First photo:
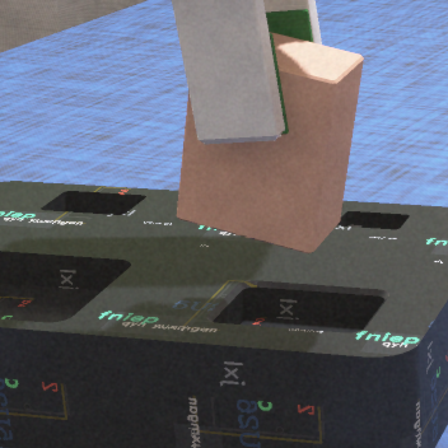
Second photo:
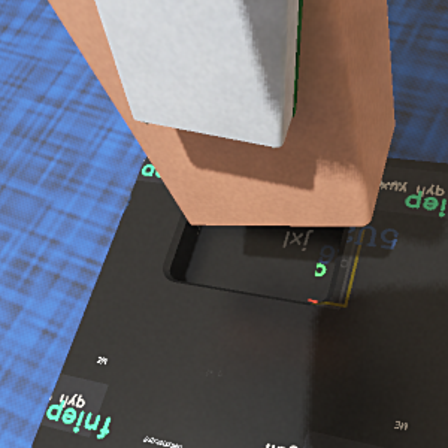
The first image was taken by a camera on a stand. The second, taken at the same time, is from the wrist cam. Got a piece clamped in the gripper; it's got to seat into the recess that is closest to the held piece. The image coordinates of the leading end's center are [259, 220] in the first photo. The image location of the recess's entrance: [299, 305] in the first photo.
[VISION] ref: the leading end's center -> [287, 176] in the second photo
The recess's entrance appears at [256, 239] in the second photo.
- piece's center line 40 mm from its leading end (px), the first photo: [277, 70]
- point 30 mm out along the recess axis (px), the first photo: [292, 194]
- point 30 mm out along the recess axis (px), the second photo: [235, 138]
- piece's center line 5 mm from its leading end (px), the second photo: [280, 156]
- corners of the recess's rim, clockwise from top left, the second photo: [196, 184], [349, 203], [325, 302], [164, 275]
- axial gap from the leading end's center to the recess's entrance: 22.4 mm
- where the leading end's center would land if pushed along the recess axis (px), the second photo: [294, 246]
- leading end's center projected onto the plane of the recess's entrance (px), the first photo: [265, 302]

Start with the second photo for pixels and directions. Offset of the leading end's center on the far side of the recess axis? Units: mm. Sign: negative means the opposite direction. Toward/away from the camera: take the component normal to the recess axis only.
-3.8

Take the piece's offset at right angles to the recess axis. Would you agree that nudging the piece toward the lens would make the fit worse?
Yes

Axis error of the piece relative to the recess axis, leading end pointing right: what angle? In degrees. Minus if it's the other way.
10

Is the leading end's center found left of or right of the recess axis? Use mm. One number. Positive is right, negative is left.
8.6

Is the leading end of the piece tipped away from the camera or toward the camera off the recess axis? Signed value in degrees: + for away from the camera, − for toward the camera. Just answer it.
-6

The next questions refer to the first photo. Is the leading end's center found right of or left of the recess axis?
left
